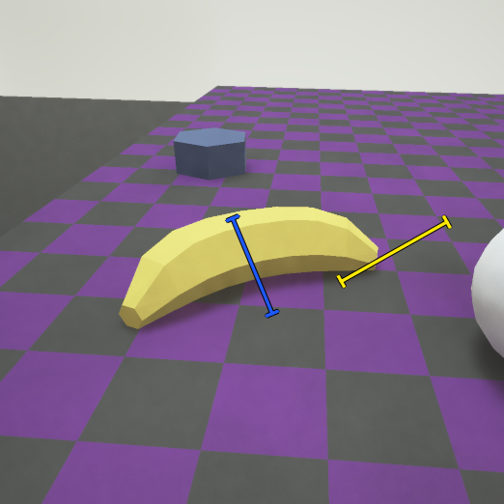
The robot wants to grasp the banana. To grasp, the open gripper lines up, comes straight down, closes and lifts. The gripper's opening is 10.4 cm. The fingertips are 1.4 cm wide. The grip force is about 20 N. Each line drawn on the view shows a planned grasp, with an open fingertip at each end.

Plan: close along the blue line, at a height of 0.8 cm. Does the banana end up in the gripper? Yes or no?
Yes
